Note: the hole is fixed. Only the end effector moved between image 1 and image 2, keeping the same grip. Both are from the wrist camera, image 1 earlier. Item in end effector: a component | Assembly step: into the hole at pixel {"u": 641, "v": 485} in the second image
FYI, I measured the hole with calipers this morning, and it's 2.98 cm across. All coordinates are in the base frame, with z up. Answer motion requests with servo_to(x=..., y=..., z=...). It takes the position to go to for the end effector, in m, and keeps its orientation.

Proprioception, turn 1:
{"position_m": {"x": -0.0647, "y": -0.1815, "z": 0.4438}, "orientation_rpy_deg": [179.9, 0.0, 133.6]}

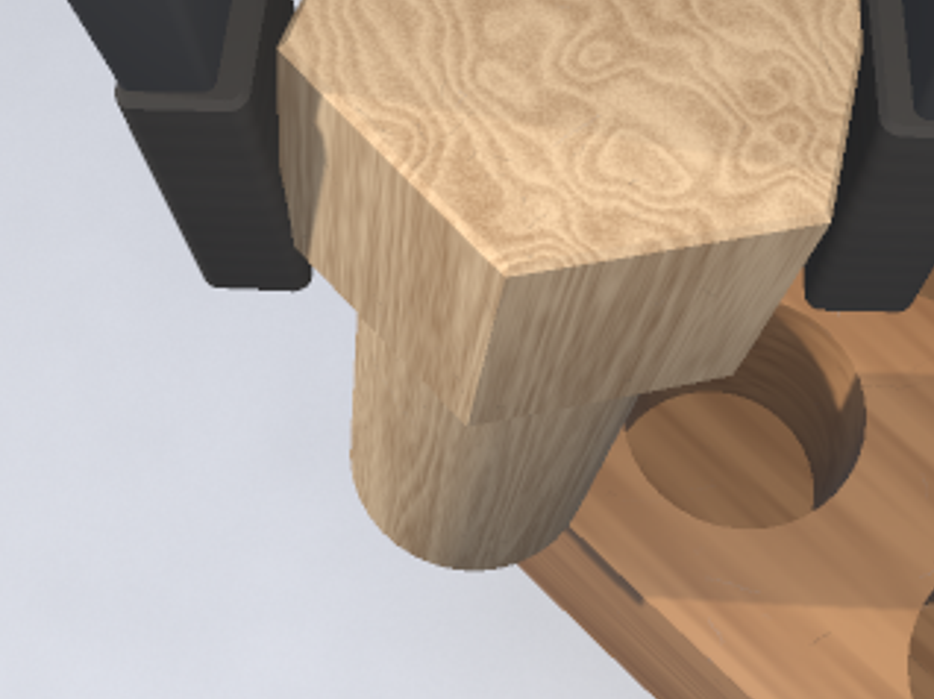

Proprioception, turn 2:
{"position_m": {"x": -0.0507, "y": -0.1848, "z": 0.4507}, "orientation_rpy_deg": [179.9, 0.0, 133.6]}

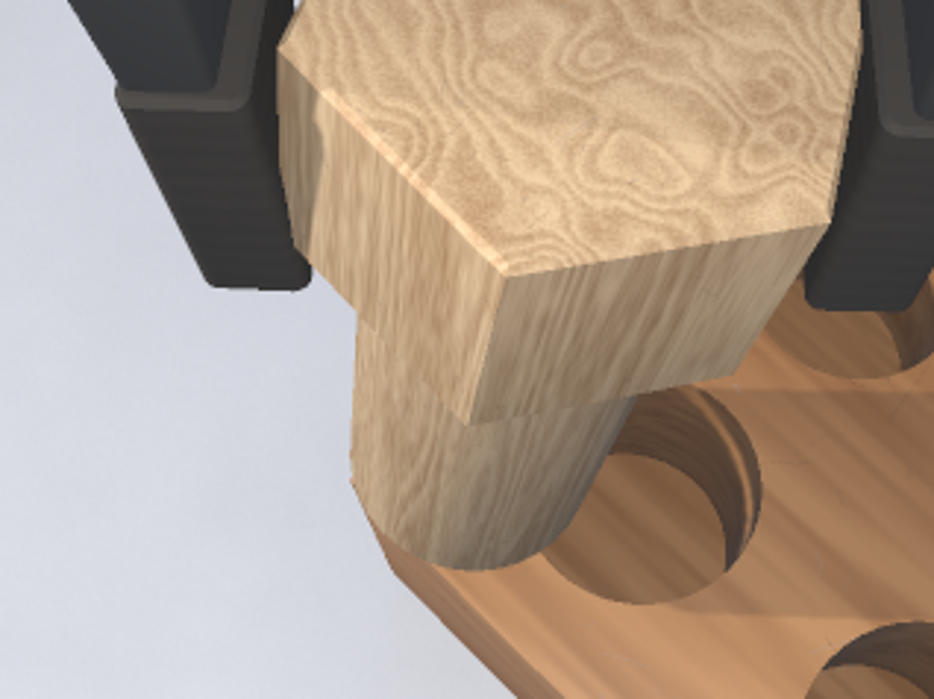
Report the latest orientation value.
[179.9, 0.0, 133.6]
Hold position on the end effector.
servo_to(x=-0.0507, y=-0.1848, z=0.4507)
